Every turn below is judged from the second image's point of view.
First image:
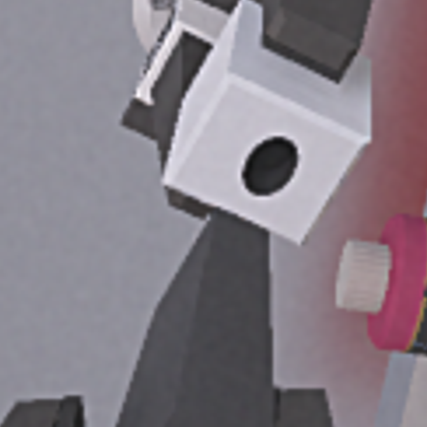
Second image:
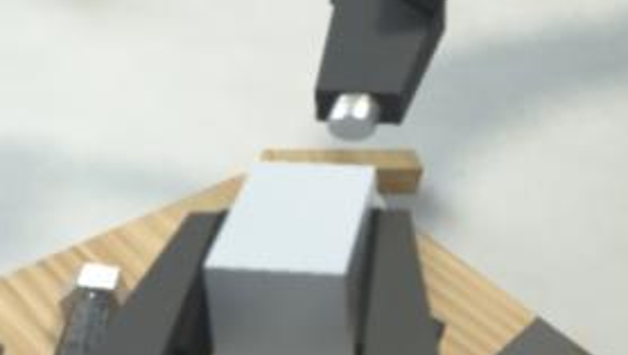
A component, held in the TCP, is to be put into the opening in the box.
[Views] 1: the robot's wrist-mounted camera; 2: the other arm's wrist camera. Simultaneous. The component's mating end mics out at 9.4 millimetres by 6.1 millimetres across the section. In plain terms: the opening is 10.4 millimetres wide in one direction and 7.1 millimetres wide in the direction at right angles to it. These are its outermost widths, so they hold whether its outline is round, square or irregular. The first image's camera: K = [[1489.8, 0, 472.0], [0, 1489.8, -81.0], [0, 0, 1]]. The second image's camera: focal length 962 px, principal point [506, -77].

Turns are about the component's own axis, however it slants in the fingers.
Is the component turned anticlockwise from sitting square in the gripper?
yes

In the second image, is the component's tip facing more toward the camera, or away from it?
toward
